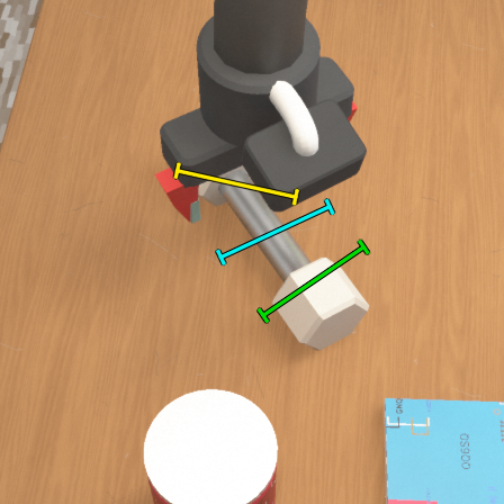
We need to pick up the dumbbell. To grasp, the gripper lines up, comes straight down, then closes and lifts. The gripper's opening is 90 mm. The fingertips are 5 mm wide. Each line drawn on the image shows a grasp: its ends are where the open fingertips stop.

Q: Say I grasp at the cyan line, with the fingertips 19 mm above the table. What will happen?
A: It's held firmly, and lifts cleanly.
